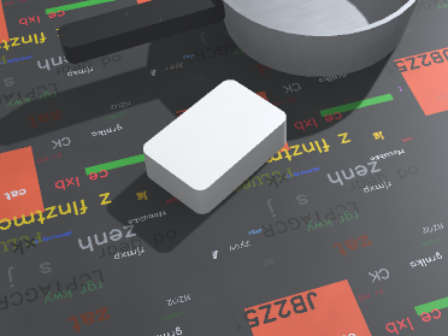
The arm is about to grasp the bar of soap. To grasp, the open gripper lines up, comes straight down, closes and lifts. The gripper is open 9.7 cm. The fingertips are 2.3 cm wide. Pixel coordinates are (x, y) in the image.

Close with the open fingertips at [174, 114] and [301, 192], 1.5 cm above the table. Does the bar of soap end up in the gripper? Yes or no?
Yes
